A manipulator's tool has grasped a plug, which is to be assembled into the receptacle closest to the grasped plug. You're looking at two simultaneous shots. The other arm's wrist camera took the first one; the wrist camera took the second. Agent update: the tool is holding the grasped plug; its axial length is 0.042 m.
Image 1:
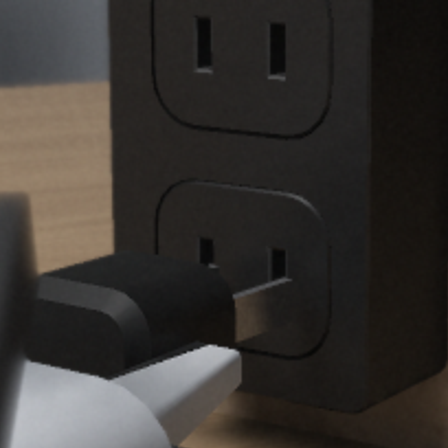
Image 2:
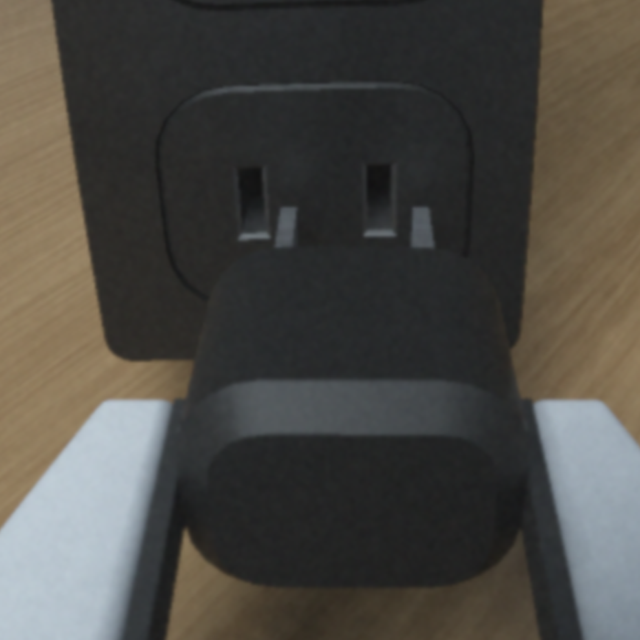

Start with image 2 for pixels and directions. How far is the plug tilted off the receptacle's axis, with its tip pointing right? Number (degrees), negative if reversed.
0.3

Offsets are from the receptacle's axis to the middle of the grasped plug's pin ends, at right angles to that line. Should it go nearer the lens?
Yes

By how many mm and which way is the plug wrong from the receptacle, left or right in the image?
4.0 mm right

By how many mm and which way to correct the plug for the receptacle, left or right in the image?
4.0 mm left

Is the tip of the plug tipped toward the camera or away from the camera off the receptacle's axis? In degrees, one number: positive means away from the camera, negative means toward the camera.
1.2

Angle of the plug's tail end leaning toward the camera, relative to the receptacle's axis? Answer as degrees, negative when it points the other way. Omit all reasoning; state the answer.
1.2
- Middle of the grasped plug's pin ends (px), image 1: [252, 292]
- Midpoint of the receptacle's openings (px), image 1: [240, 269]
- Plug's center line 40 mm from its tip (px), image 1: [74, 352]
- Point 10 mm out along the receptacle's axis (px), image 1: [200, 283]
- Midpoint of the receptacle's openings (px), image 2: [315, 201]
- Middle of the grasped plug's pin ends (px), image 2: [354, 234]
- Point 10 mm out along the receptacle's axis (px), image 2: [311, 247]
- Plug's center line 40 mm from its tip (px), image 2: [352, 501]
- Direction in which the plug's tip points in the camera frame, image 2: [0.00, -0.61, 0.80]
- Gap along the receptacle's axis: 2.7 mm
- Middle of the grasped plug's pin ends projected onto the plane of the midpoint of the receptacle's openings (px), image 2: [354, 221]
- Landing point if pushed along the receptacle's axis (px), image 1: [262, 288]
